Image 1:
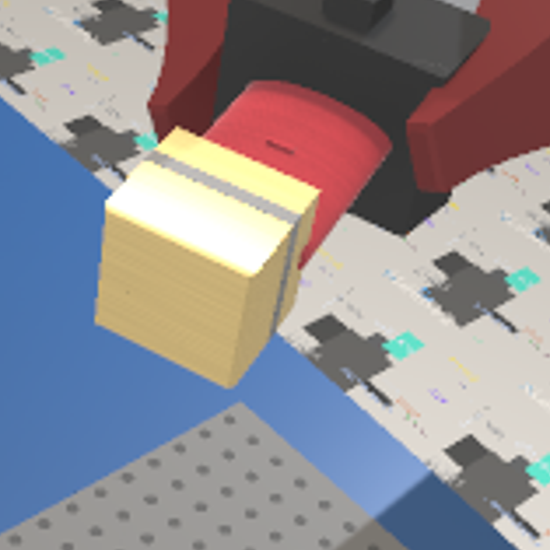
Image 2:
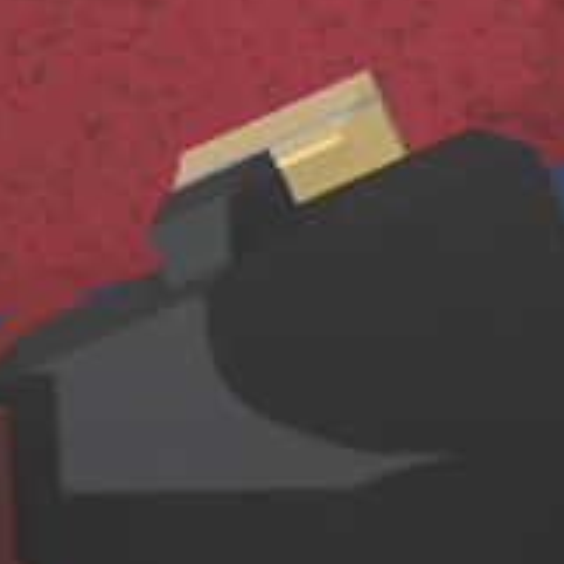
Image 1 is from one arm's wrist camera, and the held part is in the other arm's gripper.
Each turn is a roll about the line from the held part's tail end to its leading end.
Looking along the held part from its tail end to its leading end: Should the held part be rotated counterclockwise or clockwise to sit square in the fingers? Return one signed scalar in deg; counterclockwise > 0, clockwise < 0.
-24

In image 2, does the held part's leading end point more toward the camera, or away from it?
Away

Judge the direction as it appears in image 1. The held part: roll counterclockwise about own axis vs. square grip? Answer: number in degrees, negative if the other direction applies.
-24
